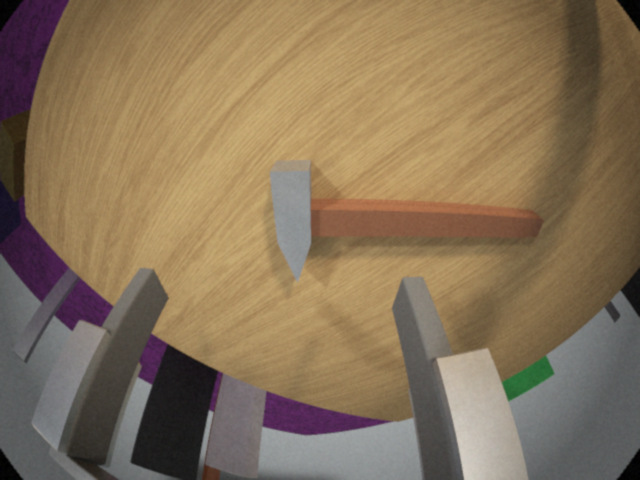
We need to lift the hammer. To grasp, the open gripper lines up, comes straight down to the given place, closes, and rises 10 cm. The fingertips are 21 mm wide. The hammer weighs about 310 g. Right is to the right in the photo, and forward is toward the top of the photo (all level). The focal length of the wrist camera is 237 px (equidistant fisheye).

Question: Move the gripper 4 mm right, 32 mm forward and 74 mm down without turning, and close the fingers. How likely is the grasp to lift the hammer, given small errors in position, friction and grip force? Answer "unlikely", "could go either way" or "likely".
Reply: likely

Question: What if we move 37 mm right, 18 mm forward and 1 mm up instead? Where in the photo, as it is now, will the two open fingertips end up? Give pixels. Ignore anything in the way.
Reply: (218, 256) and (482, 258)

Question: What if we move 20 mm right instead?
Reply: (197, 285) and (436, 288)

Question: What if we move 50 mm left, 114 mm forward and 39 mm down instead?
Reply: (94, 68) and (276, 9)

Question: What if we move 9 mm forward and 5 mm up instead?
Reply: (150, 276) and (403, 286)

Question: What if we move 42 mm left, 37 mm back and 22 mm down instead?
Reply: (153, 293) and (304, 306)

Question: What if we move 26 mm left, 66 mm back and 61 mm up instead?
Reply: (149, 422) and (331, 456)

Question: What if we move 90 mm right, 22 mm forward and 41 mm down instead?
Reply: (349, 197) and (511, 209)
